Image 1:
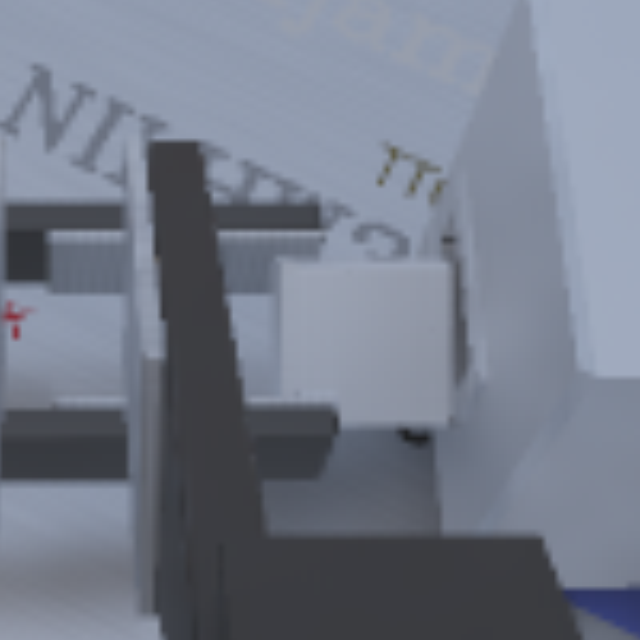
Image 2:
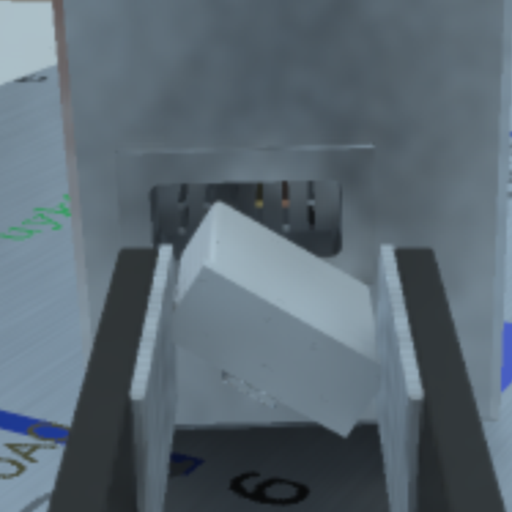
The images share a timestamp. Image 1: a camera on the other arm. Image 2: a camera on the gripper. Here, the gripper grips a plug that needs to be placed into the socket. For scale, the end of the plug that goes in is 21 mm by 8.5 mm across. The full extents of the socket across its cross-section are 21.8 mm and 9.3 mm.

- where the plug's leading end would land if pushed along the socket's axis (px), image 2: (276, 272)
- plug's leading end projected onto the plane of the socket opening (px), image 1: (447, 341)

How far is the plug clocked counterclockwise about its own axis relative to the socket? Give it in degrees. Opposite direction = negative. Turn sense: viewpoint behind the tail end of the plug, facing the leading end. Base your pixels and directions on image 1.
-33
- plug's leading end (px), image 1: (446, 341)

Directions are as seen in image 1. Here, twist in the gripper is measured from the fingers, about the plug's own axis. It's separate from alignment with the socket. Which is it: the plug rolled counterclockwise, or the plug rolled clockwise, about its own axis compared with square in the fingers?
clockwise
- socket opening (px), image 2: (246, 220)
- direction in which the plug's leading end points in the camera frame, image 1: [1.00, -0.01, 0.02]
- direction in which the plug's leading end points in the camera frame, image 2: [0.00, -0.41, 0.91]
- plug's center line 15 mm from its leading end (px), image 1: (331, 342)
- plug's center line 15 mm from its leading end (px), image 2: (276, 325)

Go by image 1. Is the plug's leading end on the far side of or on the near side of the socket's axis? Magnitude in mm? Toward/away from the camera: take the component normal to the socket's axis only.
5 mm to the far side

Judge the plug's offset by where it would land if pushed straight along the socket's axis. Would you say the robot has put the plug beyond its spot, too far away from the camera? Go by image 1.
Yes

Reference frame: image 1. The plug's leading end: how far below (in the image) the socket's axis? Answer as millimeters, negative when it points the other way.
5

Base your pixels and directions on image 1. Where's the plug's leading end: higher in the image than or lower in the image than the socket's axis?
lower
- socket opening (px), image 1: (454, 299)
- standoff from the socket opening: 0 mm
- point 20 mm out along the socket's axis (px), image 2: (242, 286)
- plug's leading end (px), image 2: (276, 272)
